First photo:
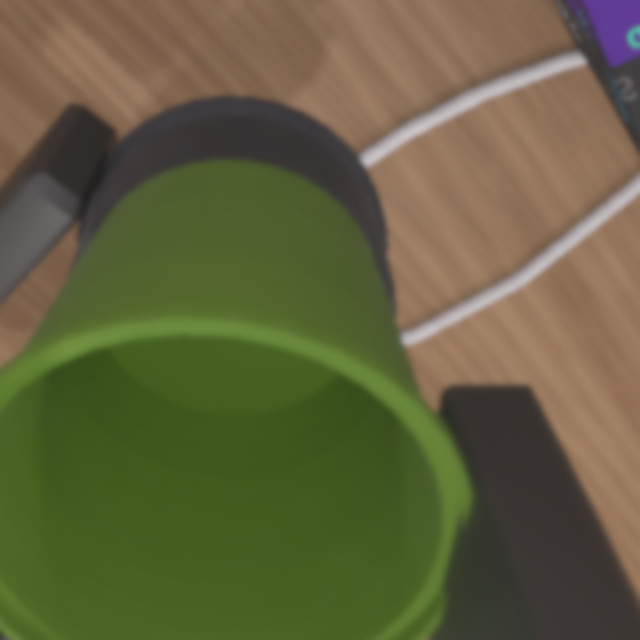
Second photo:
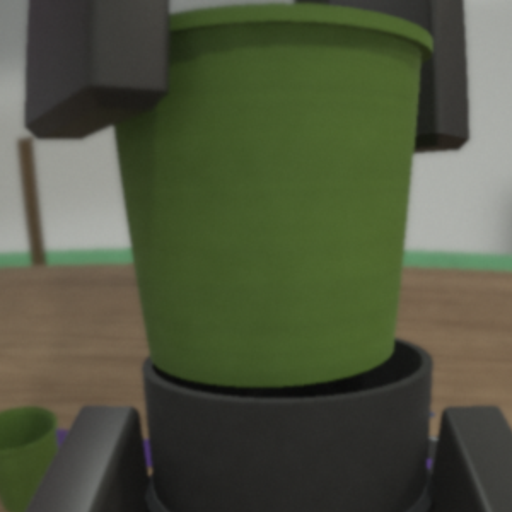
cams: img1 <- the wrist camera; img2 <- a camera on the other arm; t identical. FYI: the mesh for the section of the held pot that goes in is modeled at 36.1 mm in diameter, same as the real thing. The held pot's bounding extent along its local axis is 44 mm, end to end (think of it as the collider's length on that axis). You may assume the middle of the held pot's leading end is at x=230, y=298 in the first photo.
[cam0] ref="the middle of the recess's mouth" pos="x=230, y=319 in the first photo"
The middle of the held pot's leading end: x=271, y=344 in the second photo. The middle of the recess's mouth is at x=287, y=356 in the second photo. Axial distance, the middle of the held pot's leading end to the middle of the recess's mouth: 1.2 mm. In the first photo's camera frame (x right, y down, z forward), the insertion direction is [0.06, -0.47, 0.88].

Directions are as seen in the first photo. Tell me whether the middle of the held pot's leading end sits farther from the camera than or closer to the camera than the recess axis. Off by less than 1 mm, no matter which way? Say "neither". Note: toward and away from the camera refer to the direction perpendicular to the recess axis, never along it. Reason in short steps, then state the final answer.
The first photo: leading end at x=230, y=298, recess at x=230, y=319
The second photo: leading end at x=271, y=344, recess at x=287, y=356
Let g be the gap along the axis, d the offset away from the first photo's camera, and s the offset to the right in the first photo
s ≈ -0.1 mm
In the first photo it looks -2.6 mm out along the axis: 0.48 g + 0.88 d = -2.6
In the second photo it looks 1.8 mm out along the axis: 0.97 g - 0.19 d + 0.16 s = 1.8
Solving: g = 1.2 mm, d = -3.6 mm
Answer: closer
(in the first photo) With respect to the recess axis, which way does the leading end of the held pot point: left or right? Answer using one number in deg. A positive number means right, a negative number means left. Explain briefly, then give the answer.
Leading end at x=230, y=298
30 mm back along its center line: x=212, y=453
If it were straight, that would be at x=225, y=444
The difference has a component of 12.3 px left
At about 10.47 px/mm, that's 12.3 / 10.47 = 1.2 mm
Its back end leans asin(1.2 / 30) = 2° that way, so its leading end points right
Answer: 2
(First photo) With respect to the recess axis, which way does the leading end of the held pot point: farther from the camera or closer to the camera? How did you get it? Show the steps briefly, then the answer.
If it were straight, the held pot would be seen about 28° from end-on
It's seen about 30° from end-on
Its back end leans 30 - 28 = 2° farther from the camera, so its leading end points closer to the camera
Answer: closer
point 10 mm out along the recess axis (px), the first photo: x=228, y=360
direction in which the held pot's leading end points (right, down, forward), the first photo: [0.09, -0.51, 0.86]
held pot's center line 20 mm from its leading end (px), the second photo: x=267, y=209
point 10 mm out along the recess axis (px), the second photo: x=286, y=287
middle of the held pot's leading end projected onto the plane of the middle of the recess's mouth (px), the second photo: x=271, y=351
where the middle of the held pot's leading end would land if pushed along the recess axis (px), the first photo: x=230, y=293
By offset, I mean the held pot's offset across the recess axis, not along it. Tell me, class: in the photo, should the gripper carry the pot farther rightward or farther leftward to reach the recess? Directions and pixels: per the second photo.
It should carry it farther rightward.
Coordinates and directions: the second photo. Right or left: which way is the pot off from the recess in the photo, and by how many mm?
Left, 2.3 mm
